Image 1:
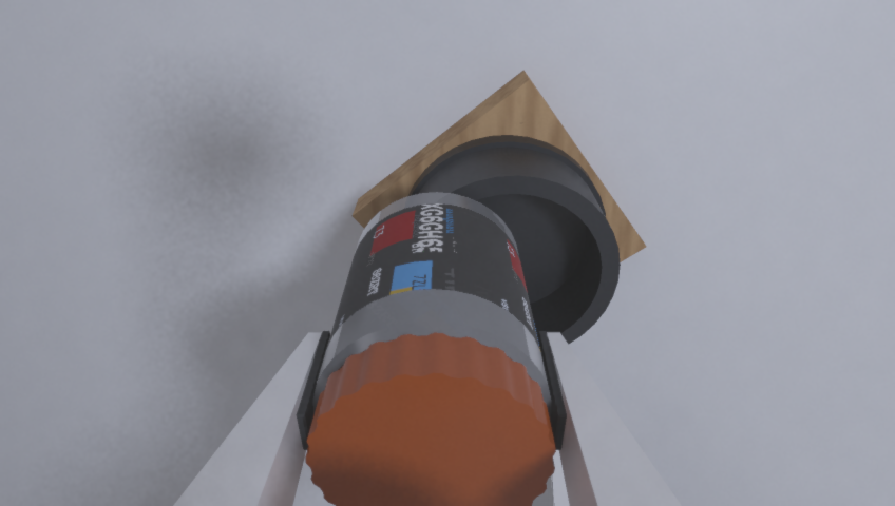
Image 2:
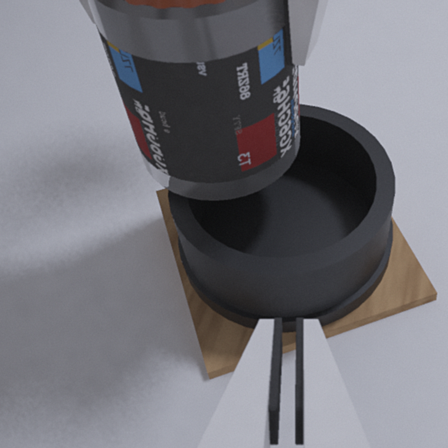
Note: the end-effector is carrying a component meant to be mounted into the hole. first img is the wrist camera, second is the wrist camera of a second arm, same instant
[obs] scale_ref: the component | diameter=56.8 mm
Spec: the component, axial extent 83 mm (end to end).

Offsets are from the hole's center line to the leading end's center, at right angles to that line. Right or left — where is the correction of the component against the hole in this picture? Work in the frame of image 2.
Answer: Right
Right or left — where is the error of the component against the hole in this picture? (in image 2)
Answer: Left
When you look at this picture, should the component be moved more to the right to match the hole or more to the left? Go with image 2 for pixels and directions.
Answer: right
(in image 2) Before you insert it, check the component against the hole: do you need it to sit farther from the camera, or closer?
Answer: Closer
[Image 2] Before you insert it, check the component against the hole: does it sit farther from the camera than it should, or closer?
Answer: Farther
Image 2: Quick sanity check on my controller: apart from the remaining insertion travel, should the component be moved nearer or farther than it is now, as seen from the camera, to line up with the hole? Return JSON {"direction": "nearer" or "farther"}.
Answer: {"direction": "nearer"}
